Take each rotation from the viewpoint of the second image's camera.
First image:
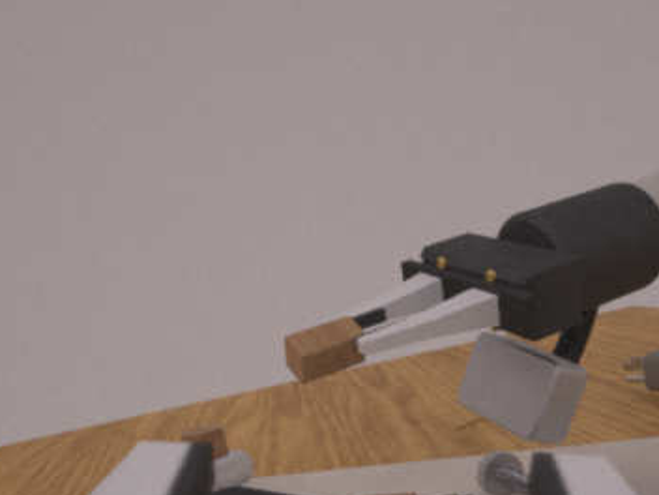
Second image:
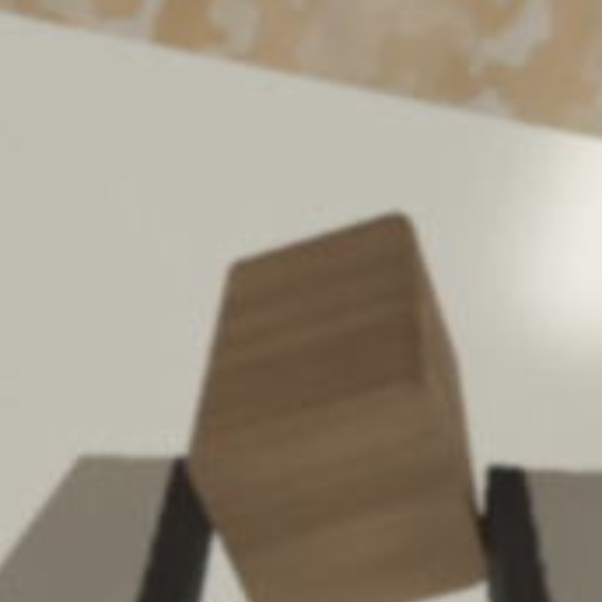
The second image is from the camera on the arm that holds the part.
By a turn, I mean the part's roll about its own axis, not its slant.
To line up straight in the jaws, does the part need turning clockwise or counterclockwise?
clockwise
